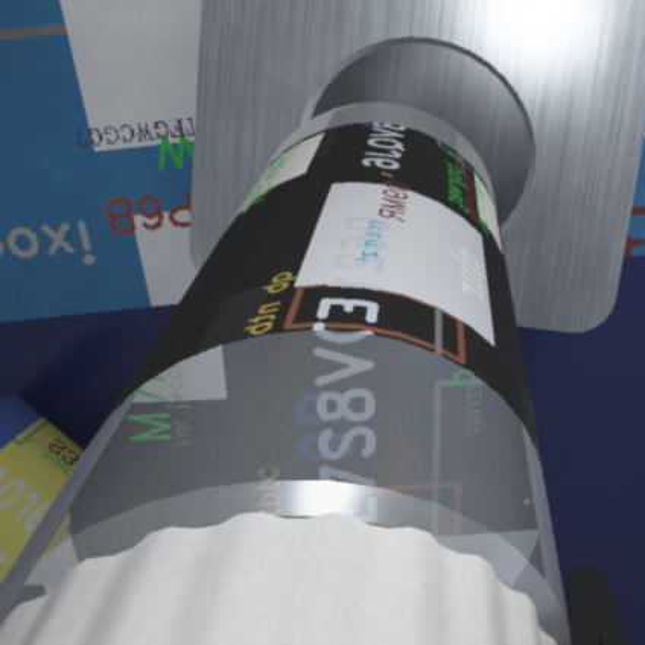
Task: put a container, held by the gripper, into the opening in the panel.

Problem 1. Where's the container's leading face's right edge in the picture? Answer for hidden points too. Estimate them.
[486, 202]

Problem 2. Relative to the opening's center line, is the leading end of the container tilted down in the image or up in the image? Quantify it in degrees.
Up, 8.6 deg

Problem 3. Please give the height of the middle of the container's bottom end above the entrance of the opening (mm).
27.5 mm

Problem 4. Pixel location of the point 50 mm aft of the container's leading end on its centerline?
[360, 314]

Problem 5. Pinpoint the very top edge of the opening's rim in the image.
[413, 43]

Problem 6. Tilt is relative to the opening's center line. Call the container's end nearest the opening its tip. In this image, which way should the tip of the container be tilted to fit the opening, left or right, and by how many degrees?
Right, 7.6 degrees

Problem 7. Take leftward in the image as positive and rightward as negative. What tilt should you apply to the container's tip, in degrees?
-7.6°

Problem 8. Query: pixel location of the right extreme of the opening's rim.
[529, 156]

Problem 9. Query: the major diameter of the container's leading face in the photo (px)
217 px

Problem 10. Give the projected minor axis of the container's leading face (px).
192 px

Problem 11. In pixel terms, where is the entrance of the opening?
[417, 156]

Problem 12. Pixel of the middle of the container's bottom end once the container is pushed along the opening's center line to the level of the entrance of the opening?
[400, 182]

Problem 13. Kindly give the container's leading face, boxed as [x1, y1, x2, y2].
[269, 108, 486, 300]

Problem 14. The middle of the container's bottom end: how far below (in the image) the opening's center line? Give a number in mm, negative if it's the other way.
8.4

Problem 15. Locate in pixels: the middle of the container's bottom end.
[380, 208]

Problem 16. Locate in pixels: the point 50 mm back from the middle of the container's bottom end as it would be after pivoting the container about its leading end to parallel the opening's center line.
[324, 281]
